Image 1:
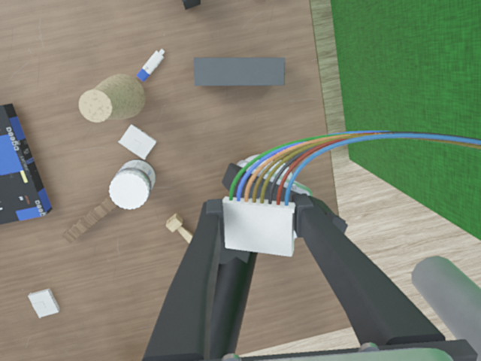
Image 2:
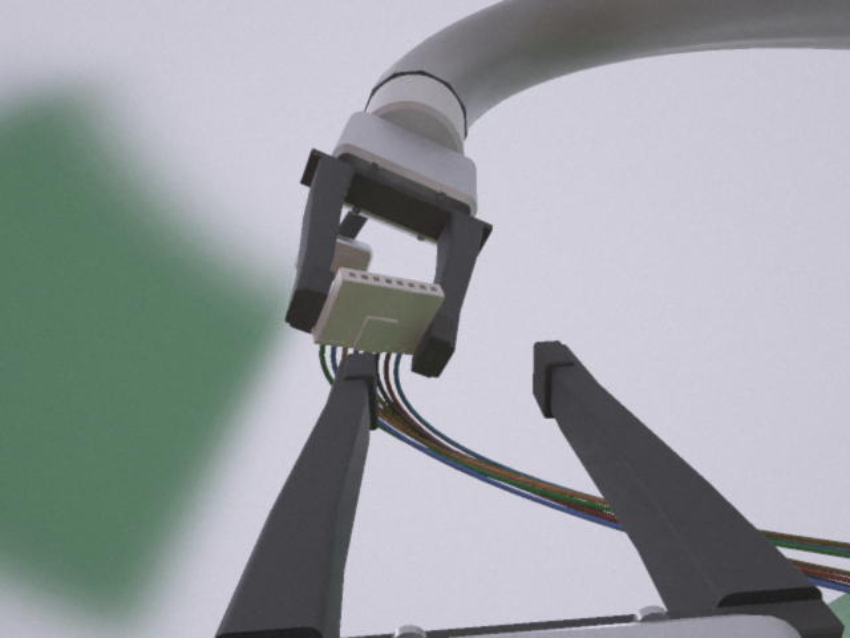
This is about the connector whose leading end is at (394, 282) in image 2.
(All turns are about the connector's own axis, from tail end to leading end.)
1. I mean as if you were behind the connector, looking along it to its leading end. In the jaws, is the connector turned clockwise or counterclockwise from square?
clockwise
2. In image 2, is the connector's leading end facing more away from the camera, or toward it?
toward
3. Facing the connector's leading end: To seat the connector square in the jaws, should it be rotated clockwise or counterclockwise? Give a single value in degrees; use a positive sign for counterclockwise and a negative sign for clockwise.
-21
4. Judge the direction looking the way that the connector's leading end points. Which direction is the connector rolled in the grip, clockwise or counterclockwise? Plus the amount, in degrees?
21° clockwise
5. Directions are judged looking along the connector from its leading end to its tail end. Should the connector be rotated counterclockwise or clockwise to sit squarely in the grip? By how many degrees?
21° clockwise
